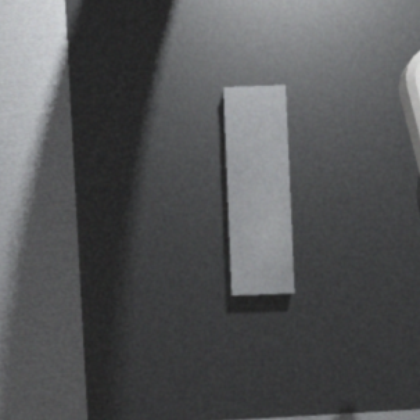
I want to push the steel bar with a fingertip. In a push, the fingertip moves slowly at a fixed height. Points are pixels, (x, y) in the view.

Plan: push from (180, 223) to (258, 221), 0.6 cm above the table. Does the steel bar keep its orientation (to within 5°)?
No.
